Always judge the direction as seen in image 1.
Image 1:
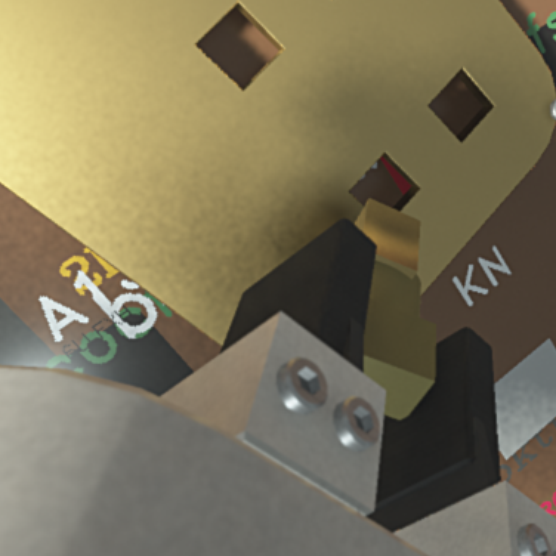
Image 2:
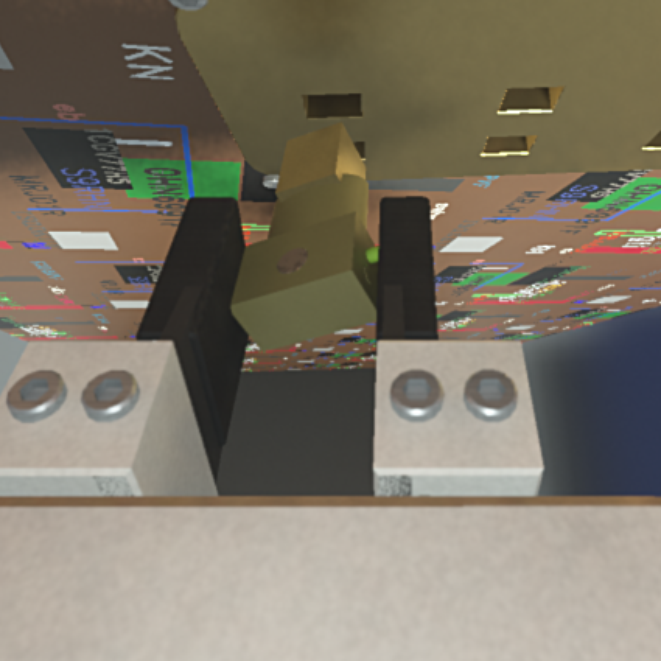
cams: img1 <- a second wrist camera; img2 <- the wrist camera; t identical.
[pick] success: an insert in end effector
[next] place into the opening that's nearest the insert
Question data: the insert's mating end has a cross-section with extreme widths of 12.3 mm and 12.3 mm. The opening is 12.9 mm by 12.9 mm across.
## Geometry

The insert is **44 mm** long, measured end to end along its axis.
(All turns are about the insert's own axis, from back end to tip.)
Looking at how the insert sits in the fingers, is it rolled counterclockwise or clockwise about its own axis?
counterclockwise
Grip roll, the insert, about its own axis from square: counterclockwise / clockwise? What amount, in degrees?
counterclockwise, 21.7°
